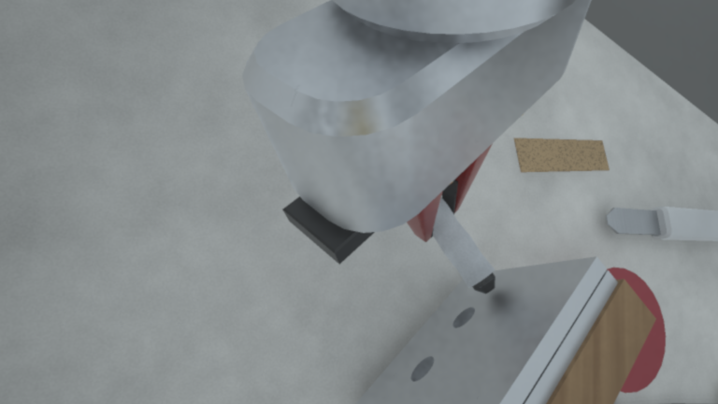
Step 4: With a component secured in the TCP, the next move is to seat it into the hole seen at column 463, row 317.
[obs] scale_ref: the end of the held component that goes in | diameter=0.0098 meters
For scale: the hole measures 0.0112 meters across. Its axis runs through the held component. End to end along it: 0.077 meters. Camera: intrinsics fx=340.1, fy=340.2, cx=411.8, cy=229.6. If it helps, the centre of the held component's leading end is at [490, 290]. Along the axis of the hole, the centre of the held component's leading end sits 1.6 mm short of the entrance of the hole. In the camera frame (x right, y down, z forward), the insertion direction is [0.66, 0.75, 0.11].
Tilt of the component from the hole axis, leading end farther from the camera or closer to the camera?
Closer

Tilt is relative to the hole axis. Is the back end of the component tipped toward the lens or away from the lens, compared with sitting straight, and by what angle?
Away from the lens, 14°
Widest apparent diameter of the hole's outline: 28 px
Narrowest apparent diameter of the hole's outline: 11 px
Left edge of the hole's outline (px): [453, 326]
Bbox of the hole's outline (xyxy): [452, 307, 474, 328]
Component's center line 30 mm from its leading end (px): [445, 228]
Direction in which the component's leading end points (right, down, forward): [0.57, 0.81, -0.13]
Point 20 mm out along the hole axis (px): [430, 280]
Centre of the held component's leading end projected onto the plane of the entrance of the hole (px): [492, 293]
